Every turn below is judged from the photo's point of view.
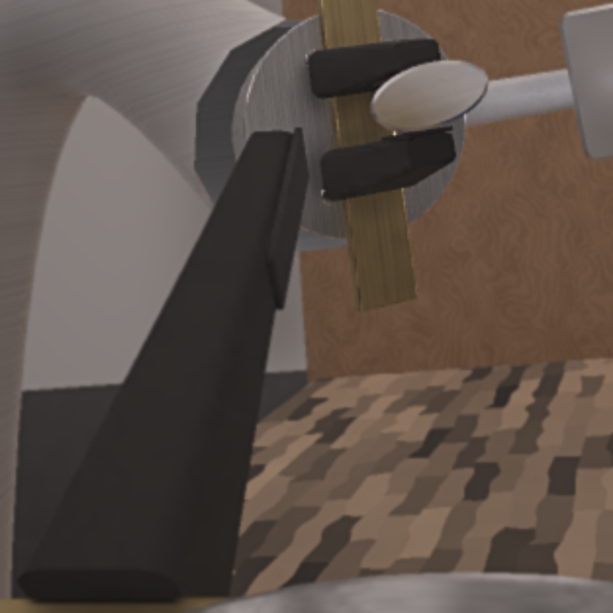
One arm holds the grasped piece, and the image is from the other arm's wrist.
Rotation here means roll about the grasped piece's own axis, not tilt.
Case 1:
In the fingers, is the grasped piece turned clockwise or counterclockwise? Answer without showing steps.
counterclockwise

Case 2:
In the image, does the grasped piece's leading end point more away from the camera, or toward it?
toward
